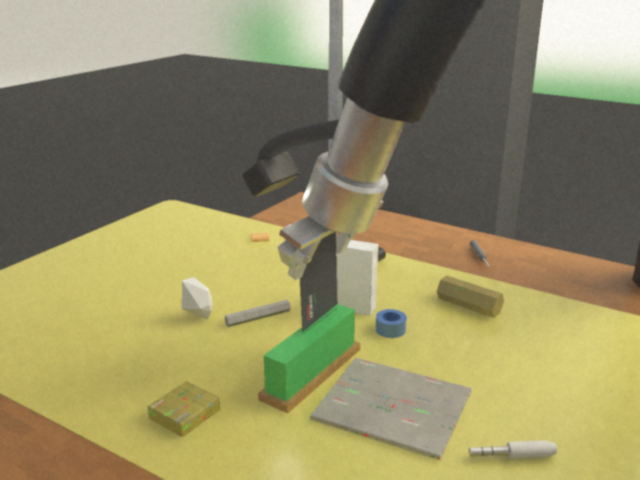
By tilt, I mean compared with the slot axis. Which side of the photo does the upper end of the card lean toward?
The left.

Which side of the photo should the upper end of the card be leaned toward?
The right.

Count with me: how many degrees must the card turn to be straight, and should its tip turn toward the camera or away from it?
3 degrees, toward the camera.

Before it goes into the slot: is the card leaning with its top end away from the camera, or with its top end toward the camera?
toward
